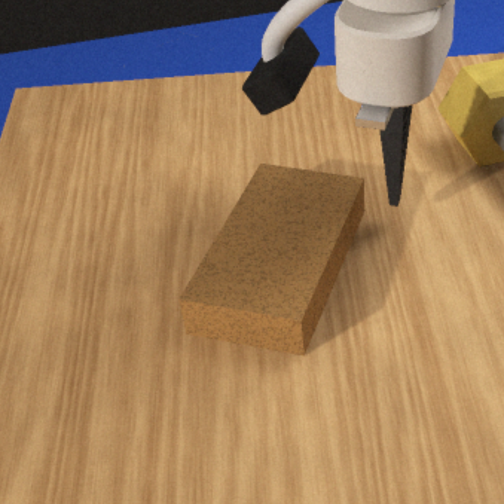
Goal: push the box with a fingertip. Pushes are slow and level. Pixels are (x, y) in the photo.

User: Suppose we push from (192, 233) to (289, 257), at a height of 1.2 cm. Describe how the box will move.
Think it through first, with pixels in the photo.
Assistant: In the photo, it goes mostly right.
The center of mass is at (280, 251).
The push's line passes through the center of mass.
Pushing right, through the center of mass, slides it with almost no turn.
Answer: It slides along with almost no turn.
